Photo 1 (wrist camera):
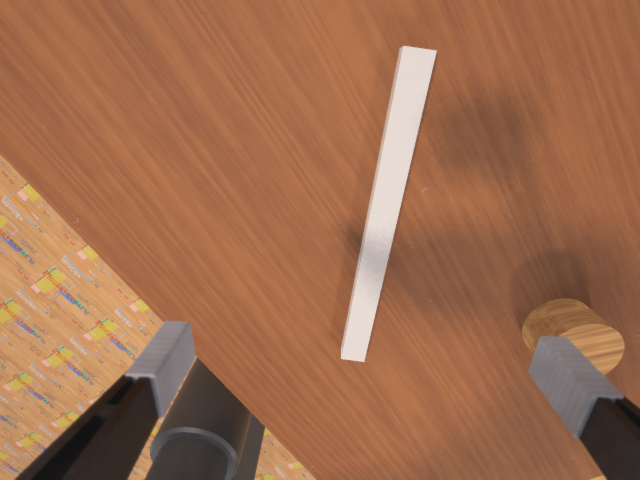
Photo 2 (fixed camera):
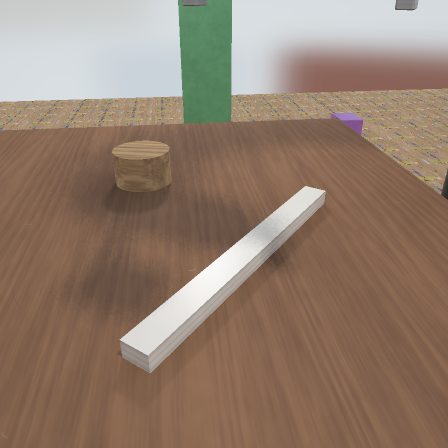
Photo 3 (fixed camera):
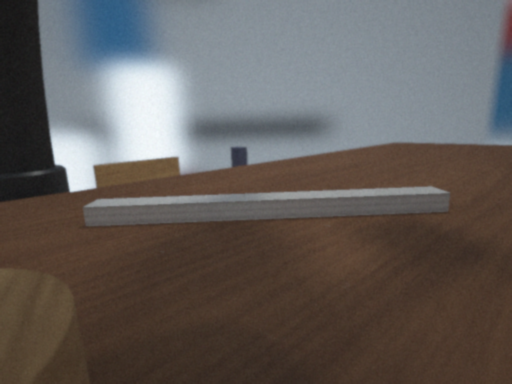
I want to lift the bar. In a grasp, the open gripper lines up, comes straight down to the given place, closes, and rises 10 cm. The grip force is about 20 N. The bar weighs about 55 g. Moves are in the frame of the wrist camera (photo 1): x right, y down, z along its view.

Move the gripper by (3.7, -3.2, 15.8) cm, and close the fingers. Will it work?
Yes

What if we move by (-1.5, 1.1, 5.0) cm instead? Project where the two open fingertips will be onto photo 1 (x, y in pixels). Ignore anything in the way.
(201, 332) and (424, 341)

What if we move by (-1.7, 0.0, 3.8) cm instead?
(185, 312) and (427, 321)
